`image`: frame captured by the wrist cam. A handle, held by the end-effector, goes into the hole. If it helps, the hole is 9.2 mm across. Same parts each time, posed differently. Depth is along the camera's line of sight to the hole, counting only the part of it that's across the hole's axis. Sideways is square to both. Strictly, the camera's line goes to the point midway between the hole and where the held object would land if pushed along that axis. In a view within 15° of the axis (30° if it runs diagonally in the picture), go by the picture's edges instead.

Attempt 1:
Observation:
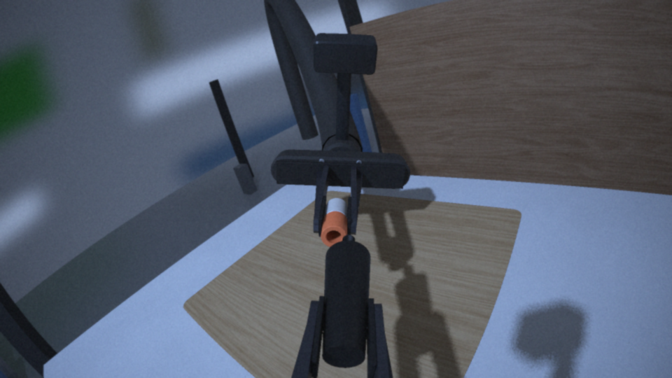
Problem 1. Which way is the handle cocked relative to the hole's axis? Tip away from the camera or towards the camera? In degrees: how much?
Towards, 2 degrees
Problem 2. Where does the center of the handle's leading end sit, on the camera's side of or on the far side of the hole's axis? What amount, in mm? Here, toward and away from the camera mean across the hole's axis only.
Far side, 1 mm
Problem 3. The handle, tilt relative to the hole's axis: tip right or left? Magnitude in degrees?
0 degrees
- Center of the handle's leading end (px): [348, 239]
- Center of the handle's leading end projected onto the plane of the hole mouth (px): [348, 238]

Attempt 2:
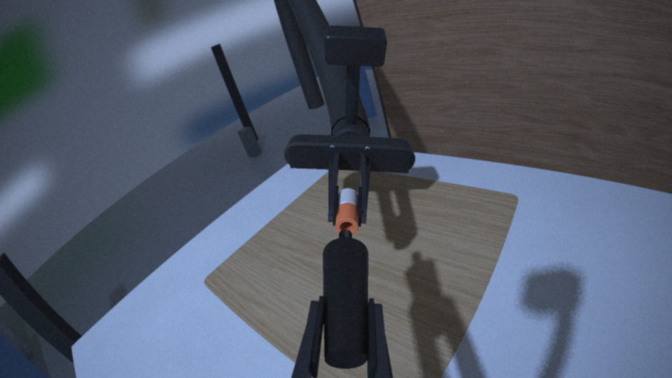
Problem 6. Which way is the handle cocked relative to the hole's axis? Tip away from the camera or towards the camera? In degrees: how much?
Away, 2 degrees
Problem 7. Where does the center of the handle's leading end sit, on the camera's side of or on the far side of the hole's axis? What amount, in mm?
Camera's side, 13 mm
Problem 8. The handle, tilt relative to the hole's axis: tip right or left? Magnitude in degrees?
Left, 2 degrees
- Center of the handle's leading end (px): [345, 234]
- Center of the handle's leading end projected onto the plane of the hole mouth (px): [346, 211]

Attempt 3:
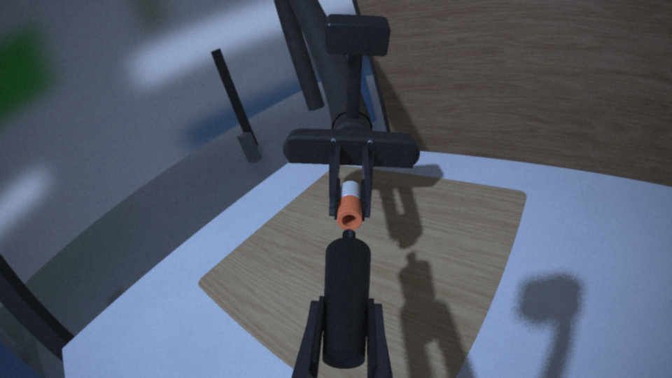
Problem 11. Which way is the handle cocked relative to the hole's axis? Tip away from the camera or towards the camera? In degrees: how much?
0 degrees
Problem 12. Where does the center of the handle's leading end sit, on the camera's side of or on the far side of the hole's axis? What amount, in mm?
Camera's side, 1 mm
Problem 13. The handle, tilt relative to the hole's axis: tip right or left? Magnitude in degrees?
0 degrees
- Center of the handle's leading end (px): [349, 233]
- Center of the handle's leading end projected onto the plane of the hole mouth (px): [349, 220]

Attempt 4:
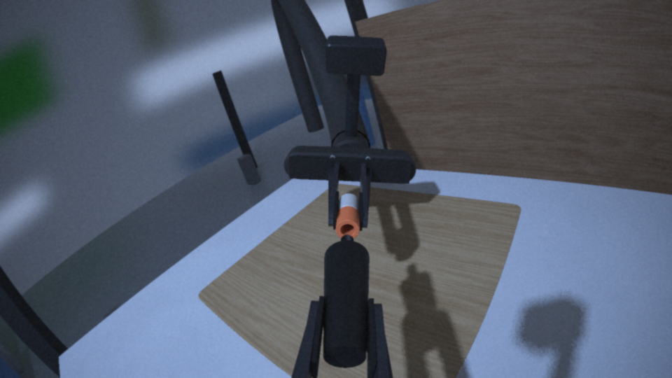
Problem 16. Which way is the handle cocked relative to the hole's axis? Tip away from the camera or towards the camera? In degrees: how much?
0 degrees
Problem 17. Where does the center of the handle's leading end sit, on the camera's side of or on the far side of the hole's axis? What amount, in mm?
Camera's side, 4 mm
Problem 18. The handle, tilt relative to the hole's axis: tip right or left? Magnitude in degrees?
Left, 1 degree
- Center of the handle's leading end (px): [347, 239]
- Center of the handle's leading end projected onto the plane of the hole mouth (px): [347, 224]

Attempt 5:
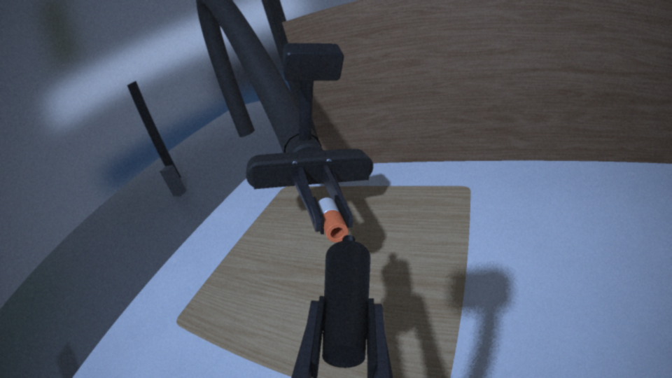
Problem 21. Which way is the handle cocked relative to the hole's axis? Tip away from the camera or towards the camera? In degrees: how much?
Away, 7 degrees
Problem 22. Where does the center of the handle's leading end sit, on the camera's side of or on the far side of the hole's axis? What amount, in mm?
Camera's side, 12 mm
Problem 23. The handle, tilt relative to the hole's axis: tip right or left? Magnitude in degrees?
Right, 15 degrees
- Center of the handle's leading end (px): [348, 239]
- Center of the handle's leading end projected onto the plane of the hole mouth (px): [338, 217]

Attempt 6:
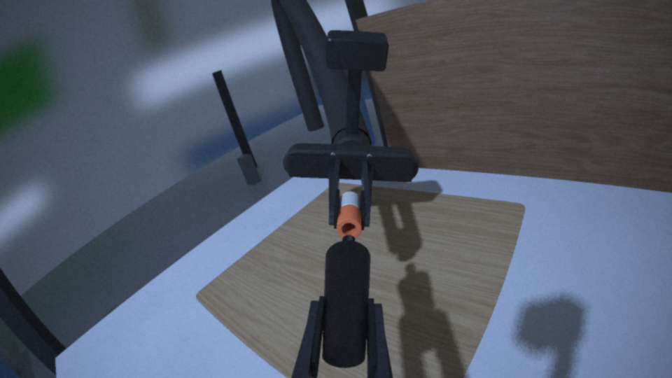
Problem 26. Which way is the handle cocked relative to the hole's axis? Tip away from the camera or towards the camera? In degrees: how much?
0 degrees
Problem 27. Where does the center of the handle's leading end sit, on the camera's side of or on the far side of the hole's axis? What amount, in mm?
0 mm
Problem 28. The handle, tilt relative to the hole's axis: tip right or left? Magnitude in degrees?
0 degrees
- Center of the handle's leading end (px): [348, 239]
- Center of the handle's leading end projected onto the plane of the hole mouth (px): [349, 229]

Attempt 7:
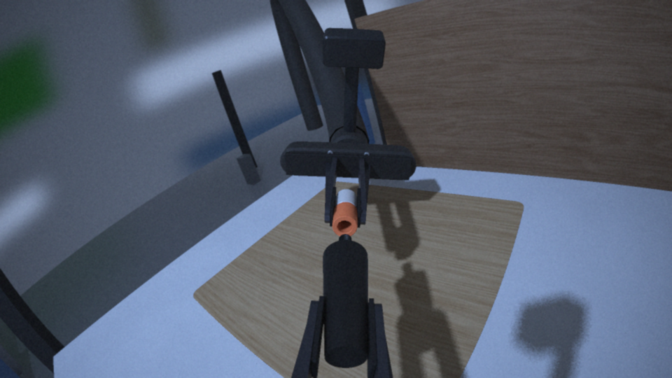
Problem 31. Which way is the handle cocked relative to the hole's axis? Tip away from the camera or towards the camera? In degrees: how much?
0 degrees
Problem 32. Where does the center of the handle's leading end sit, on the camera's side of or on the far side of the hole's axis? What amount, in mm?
Far side, 2 mm
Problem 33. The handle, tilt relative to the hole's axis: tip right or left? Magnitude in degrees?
Left, 2 degrees
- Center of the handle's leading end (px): [345, 239]
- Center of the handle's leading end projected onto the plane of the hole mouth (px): [345, 229]

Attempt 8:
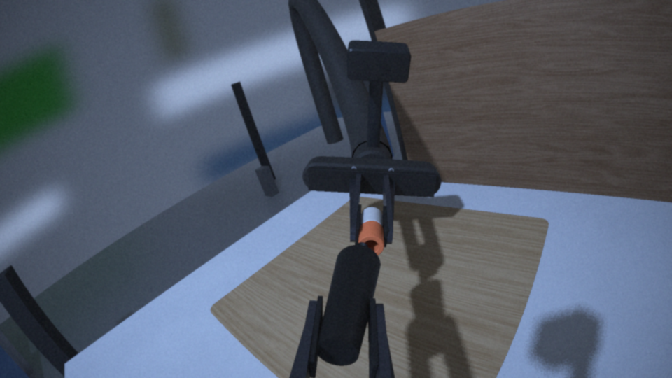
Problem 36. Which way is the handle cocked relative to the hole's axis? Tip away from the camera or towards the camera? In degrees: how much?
Away, 3 degrees
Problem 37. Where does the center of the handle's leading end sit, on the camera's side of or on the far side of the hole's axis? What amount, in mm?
0 mm
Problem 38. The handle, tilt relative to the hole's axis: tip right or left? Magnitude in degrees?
Right, 4 degrees
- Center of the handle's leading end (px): [361, 247]
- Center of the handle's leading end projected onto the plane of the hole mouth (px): [361, 247]
